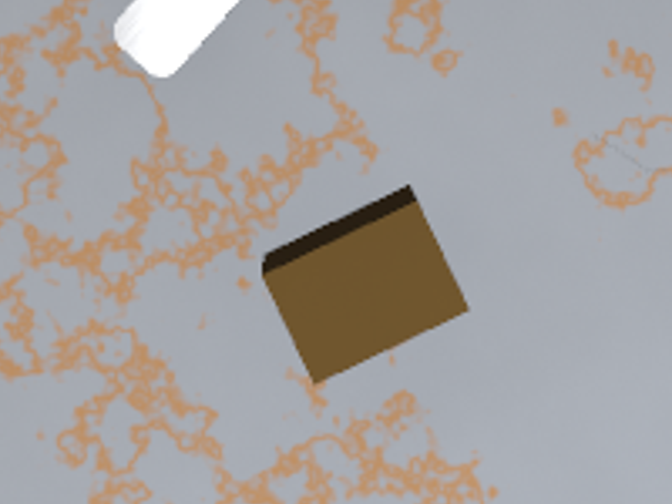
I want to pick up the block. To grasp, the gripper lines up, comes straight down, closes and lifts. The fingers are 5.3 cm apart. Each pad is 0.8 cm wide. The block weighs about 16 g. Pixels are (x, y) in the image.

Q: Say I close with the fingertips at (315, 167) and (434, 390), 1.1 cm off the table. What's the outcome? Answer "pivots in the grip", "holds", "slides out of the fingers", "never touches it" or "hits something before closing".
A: holds
